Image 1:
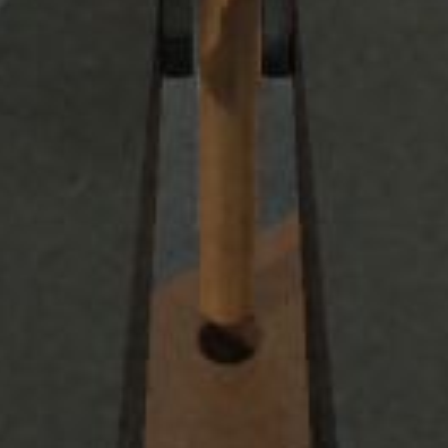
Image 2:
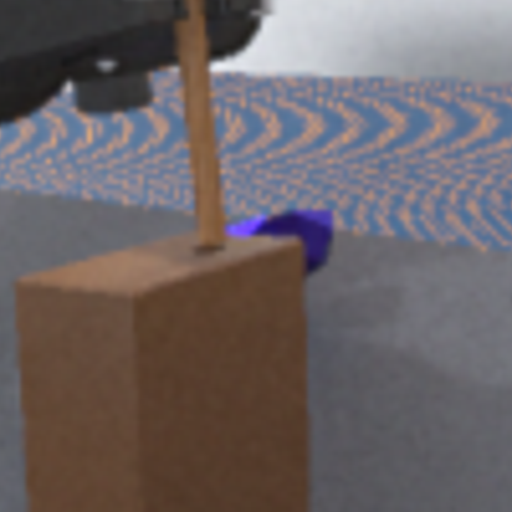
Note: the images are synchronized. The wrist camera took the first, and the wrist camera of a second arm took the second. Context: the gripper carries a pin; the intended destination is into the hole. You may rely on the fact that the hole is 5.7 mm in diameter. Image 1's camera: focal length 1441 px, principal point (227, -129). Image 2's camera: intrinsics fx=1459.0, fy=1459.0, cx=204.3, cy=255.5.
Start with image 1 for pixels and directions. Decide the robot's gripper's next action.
Swing the pin's rear end 4° left, pivoting on its tip. Move the pin 2 mm towards the camera. Then push it straight in.
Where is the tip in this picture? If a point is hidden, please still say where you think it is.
(227, 306)
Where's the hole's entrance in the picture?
(229, 336)
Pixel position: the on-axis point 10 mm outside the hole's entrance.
(220, 257)
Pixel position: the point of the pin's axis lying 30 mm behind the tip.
(227, 44)
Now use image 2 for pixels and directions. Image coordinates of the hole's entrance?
(208, 249)
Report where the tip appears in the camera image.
(213, 242)
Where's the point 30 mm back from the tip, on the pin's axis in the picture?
(194, 66)
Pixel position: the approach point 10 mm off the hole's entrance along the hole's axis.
(206, 191)
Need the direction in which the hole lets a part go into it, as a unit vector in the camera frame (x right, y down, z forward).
[0.04, 0.98, 0.18]
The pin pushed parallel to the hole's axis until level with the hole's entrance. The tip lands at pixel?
(213, 251)
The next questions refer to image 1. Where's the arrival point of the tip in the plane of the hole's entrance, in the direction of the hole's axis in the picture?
(228, 318)
